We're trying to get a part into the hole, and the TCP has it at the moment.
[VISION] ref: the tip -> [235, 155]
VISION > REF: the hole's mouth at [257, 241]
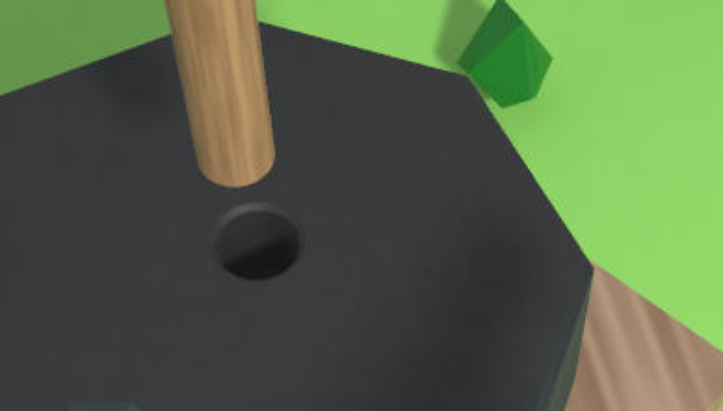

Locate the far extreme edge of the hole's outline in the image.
[251, 207]
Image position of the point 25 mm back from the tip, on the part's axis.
[214, 27]
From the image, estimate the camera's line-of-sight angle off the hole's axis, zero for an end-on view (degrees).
35 deg
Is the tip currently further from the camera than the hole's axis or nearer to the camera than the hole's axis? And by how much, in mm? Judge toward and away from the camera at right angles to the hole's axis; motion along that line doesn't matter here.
Nearer, 9.1 mm
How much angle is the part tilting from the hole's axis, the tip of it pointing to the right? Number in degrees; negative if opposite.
0
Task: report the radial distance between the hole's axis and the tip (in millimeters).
9.1 mm
